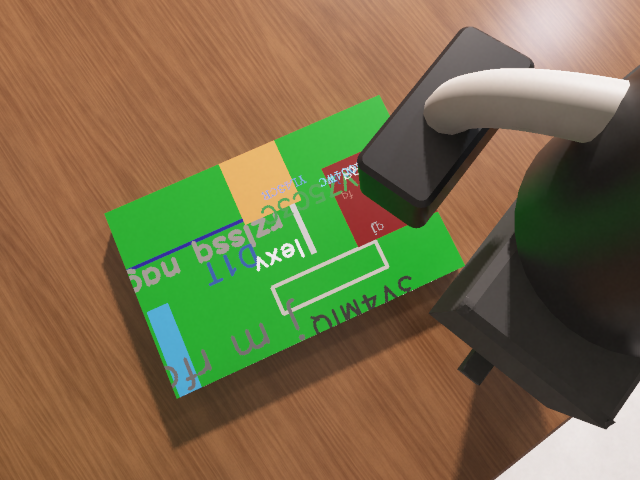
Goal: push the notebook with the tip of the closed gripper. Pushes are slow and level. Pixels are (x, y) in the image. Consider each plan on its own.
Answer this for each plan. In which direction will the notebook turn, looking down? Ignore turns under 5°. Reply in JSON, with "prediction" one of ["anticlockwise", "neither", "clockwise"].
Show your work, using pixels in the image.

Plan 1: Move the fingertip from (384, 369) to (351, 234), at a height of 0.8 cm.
Center of mass: (283, 241)
Looking along the push, its line passes 3.3 cm right of the center of mass.
Pushing on the right turns it counterclockwise.
Answer: {"prediction": "anticlockwise"}

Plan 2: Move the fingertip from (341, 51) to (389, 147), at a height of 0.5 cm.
Center of mass: (283, 241)
Looking along the push, its line passes 6.9 cm left of the center of mass.
Pushing on the left turns it clockwise.
Answer: {"prediction": "clockwise"}
